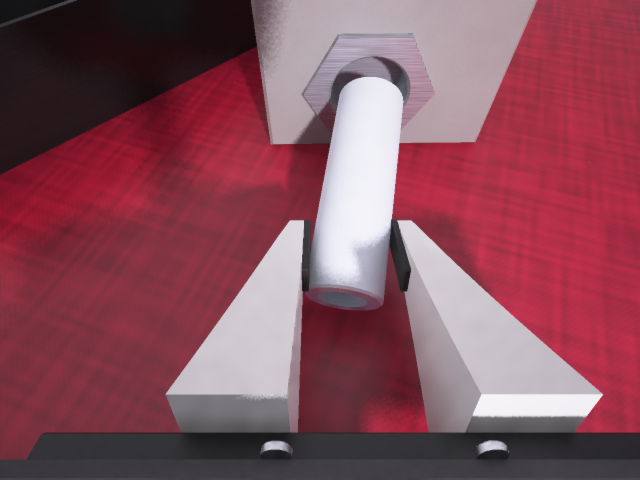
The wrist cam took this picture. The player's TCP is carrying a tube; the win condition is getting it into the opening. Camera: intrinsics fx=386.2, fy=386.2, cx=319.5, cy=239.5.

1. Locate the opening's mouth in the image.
[369, 94]
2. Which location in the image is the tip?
[370, 102]
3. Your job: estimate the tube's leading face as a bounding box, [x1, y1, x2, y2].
[339, 76, 403, 124]
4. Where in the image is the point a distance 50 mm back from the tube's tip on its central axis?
[354, 212]
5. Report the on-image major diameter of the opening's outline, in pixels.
78 px
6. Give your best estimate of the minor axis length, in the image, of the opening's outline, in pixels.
65 px
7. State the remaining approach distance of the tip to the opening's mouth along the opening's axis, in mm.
5.5 mm
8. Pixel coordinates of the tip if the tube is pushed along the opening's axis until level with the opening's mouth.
[369, 93]
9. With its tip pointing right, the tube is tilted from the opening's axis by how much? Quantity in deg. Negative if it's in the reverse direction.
12.1
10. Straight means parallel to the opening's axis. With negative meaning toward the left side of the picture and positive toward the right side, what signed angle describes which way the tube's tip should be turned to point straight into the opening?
-12.1°
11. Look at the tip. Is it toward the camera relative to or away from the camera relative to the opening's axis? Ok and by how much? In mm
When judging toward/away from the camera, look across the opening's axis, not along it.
Toward, 0.5 mm
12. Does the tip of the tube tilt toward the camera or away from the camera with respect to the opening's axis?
Toward
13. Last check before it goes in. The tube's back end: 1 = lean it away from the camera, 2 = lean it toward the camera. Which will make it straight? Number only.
2
